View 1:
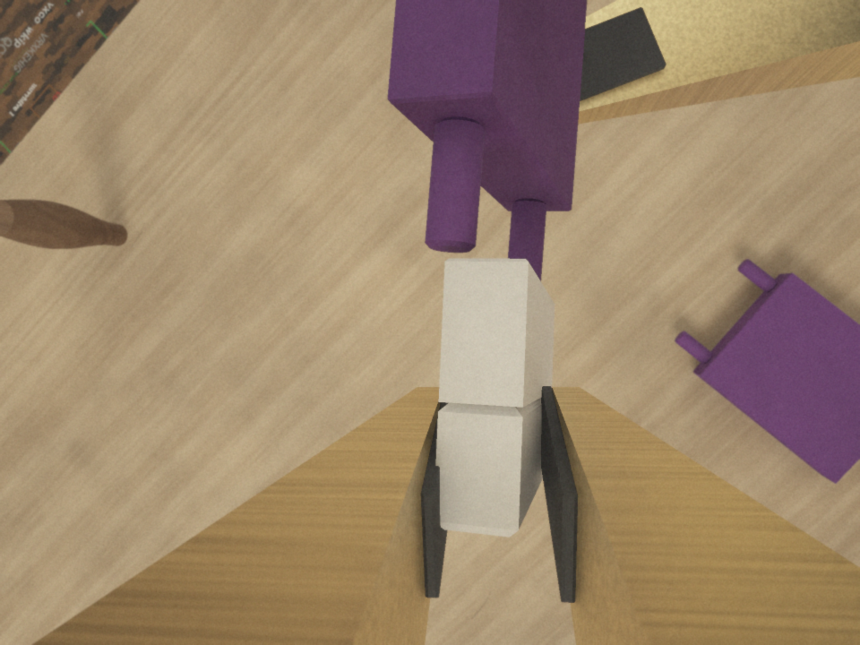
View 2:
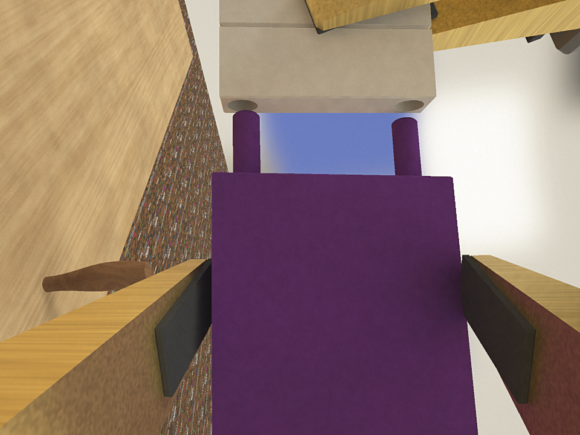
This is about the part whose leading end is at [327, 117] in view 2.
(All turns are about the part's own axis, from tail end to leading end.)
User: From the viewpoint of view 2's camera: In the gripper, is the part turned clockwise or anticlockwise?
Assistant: clockwise
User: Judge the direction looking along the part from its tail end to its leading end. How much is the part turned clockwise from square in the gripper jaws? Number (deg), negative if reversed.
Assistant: 16
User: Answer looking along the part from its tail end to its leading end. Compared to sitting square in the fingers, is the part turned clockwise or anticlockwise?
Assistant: clockwise
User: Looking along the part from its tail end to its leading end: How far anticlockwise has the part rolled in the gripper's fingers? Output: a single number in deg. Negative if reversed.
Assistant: -16
